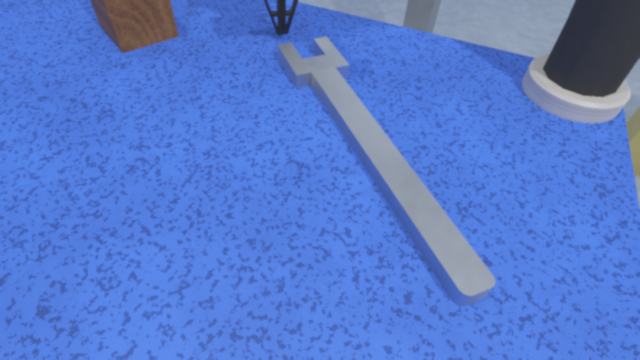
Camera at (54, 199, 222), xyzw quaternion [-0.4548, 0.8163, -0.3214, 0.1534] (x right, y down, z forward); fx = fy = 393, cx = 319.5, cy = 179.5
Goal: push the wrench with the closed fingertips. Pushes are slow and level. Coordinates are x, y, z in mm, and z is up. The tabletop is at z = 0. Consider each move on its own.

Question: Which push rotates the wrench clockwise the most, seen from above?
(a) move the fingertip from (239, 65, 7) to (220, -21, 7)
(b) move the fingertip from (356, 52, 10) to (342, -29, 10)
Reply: (b)

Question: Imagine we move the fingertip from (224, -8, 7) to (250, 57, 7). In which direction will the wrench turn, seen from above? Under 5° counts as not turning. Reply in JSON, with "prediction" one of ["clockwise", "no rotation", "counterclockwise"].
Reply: {"prediction": "clockwise"}

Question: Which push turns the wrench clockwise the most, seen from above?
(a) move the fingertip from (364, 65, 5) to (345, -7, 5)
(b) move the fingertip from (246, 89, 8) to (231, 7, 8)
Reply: (a)

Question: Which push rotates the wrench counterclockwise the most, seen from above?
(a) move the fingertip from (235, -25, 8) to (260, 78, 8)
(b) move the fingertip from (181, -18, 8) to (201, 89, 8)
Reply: (a)

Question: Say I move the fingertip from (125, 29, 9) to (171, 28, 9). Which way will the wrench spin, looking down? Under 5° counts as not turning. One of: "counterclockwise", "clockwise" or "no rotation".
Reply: no rotation

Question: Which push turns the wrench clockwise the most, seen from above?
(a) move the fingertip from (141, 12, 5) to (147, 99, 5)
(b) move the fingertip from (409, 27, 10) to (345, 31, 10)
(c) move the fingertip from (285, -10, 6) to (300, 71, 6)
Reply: (a)

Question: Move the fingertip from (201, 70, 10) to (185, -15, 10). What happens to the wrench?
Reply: It slides, and turns counterclockwise by about 25° (seen from above).

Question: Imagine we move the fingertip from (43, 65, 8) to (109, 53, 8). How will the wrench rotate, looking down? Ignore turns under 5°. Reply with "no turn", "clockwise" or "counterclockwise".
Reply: no turn

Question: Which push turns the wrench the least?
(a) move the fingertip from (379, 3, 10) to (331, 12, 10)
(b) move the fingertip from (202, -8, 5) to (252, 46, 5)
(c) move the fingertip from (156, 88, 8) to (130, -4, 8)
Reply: (a)
